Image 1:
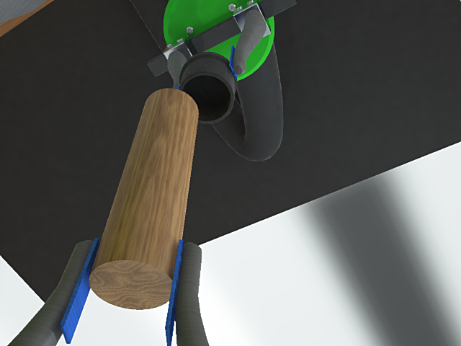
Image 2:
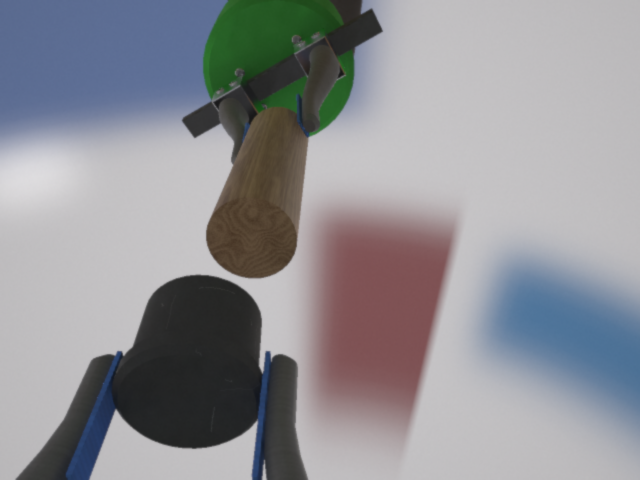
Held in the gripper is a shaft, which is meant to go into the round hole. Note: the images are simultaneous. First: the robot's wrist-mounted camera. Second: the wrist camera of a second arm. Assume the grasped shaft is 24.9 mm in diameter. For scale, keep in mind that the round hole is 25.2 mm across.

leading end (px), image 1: (171, 112)
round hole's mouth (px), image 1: (205, 99)
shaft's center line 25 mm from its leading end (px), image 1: (164, 145)
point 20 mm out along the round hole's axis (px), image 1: (203, 117)
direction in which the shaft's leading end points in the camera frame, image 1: [0.02, -0.65, 0.76]
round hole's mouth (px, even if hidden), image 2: (204, 320)
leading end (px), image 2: (251, 239)
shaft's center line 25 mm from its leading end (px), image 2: (261, 202)
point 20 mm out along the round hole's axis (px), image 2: (213, 272)
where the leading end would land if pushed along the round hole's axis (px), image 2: (246, 288)
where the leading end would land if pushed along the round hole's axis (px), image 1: (177, 92)
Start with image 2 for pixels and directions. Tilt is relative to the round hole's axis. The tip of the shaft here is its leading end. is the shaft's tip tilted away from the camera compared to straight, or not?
no
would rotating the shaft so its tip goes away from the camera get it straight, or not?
yes
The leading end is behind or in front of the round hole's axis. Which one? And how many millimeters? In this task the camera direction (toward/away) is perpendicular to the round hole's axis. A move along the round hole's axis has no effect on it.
12 mm in front
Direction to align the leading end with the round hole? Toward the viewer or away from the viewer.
away
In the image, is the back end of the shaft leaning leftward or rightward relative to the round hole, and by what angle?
Rightward, 4°
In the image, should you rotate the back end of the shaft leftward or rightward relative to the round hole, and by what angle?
Leftward, 4°
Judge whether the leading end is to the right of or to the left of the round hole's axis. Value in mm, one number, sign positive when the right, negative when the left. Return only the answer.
9
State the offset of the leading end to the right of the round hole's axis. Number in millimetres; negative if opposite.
9
